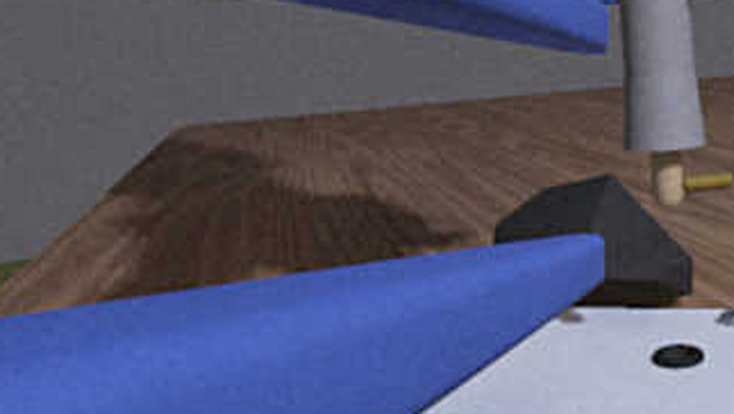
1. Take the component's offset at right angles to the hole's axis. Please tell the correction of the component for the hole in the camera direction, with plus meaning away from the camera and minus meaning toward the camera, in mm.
+5 mm

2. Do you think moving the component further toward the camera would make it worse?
Yes
